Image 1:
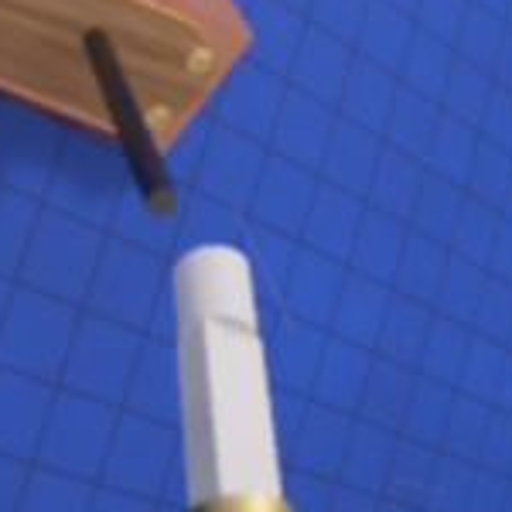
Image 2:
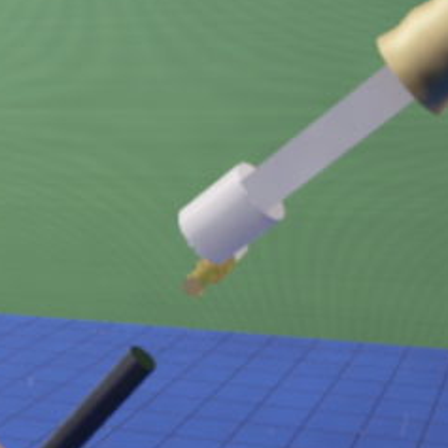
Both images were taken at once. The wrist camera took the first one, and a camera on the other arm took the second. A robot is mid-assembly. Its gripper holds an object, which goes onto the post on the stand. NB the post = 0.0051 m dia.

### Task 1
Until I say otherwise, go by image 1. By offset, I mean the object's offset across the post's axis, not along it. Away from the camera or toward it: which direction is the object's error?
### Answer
Toward the camera.

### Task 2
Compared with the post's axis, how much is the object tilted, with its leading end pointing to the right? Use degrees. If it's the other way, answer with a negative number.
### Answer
12

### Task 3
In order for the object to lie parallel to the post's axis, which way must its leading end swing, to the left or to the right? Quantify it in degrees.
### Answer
left, 12 deg
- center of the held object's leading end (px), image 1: (210, 270)
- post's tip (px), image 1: (162, 203)
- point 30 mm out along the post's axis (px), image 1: (221, 350)
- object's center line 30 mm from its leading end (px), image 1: (231, 464)
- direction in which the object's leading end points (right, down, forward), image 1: [-0.04, -0.73, 0.69]
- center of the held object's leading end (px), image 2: (201, 237)
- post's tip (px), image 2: (143, 357)
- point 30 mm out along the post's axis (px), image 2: (271, 218)
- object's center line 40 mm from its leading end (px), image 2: (423, 65)
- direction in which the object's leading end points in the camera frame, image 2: [-0.69, 0.56, 0.45]
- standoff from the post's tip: 21.5 mm
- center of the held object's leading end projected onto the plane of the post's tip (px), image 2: (111, 337)
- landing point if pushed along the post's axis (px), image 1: (167, 169)

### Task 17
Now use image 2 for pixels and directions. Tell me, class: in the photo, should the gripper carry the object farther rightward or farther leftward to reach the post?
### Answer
It should carry it farther rightward.

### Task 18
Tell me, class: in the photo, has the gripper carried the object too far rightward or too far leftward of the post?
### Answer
It has carried it too far leftward.
